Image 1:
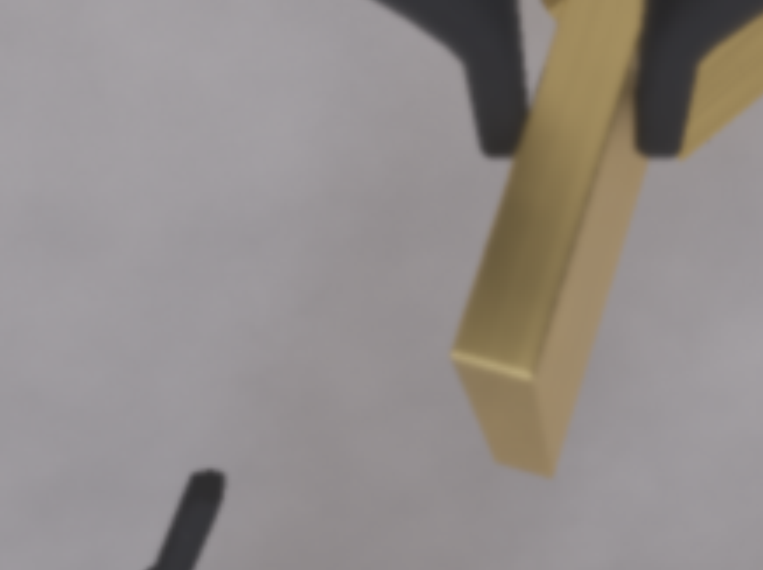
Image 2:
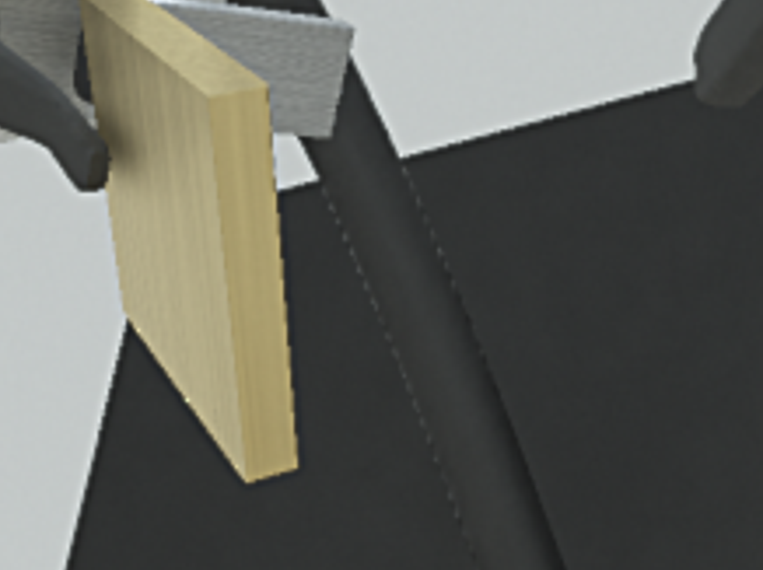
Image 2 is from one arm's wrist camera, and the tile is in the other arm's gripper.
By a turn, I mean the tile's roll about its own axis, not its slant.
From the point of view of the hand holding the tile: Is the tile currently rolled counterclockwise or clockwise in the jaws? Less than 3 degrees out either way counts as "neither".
clockwise
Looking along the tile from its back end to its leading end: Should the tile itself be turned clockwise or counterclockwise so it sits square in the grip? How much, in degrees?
counterclockwise, 16 degrees
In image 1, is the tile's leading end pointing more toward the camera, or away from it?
away
